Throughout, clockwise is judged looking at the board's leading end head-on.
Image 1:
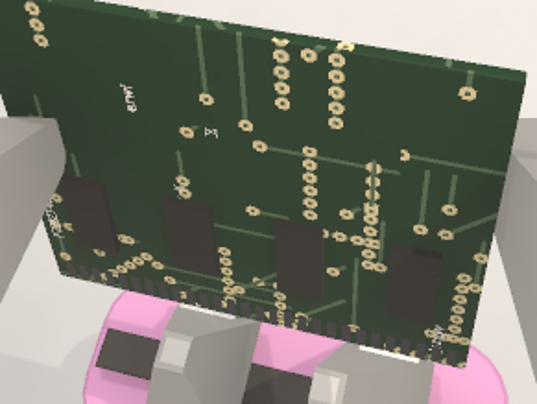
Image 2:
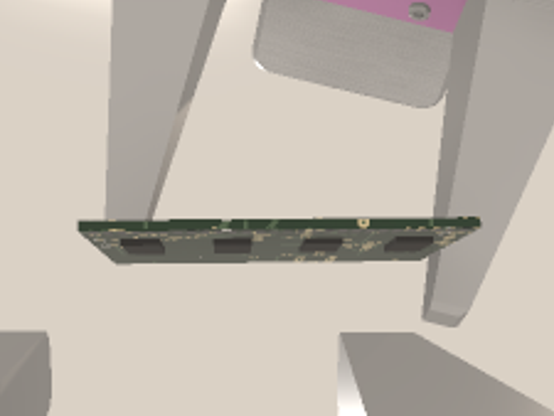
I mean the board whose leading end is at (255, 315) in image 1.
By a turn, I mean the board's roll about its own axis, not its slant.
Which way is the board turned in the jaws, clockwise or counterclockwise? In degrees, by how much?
Counterclockwise, 14°

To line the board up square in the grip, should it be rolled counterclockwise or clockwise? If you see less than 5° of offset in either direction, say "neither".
Clockwise
